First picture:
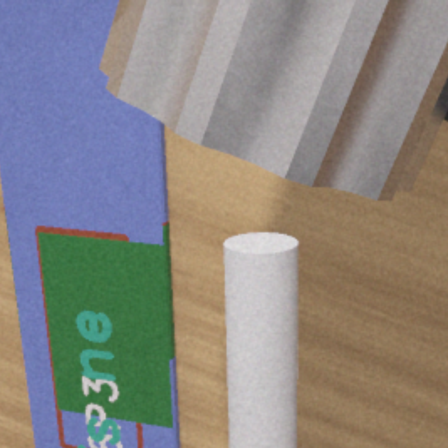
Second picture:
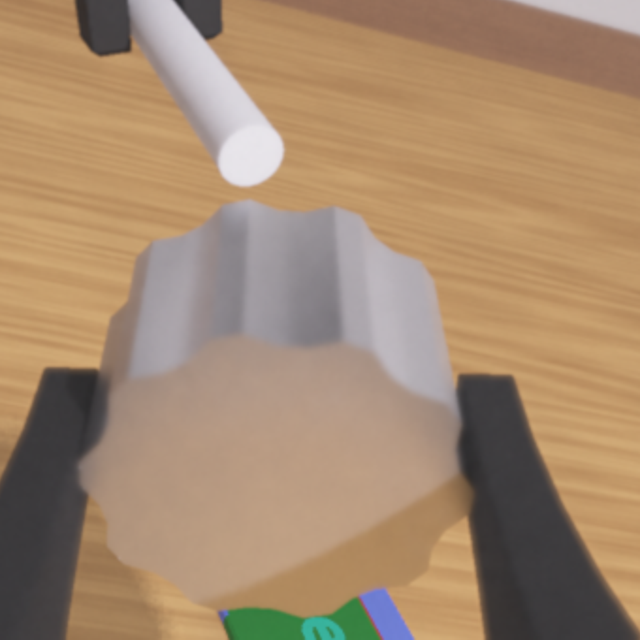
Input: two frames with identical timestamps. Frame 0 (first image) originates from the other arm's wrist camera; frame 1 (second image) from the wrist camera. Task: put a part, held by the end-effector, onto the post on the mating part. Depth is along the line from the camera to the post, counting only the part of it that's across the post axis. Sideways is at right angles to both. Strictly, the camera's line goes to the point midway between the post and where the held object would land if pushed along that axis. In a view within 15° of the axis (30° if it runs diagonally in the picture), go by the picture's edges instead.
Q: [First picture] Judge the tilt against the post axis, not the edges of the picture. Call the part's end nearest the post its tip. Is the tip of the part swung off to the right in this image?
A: No.

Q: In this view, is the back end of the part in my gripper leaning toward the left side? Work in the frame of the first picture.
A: No

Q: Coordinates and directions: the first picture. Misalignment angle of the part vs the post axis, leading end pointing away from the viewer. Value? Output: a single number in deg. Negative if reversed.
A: 1.4

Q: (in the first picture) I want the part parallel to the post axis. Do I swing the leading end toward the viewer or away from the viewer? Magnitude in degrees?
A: toward, 1.4°

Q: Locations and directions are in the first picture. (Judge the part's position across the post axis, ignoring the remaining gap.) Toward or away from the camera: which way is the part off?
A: Away from the camera
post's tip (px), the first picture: x=260, y=242
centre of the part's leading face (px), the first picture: x=257, y=128
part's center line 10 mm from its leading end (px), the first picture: x=301, y=9
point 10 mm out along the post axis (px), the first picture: x=259, y=102
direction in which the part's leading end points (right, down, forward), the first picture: [-0.34, 0.83, 0.43]
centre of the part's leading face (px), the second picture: x=276, y=341
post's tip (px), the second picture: x=251, y=156
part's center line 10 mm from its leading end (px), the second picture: x=276, y=424
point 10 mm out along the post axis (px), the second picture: x=298, y=221
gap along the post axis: 6 mm
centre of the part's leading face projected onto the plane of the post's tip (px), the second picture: x=253, y=302
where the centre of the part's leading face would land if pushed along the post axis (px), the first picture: x=257, y=194

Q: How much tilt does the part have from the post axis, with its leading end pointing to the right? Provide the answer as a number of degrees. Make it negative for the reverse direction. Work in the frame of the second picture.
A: 18.6

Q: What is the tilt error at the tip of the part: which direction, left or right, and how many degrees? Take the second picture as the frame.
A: Right, 18.6°
